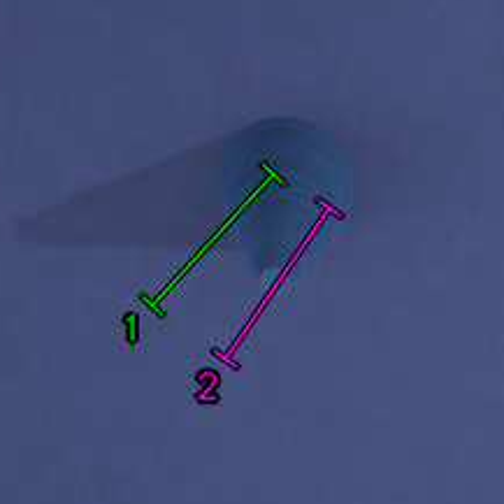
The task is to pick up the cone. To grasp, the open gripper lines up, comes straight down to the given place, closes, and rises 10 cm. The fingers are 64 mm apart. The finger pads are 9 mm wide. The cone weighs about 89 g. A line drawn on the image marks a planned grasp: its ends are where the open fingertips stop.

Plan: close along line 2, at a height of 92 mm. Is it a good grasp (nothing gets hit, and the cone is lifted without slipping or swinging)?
Yes.
